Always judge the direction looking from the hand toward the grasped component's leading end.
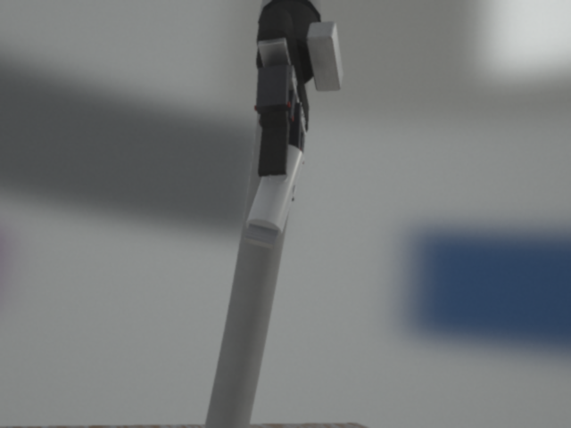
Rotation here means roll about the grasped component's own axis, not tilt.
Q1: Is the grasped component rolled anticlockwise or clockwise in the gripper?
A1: Anticlockwise

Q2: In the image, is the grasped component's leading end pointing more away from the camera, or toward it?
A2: Toward
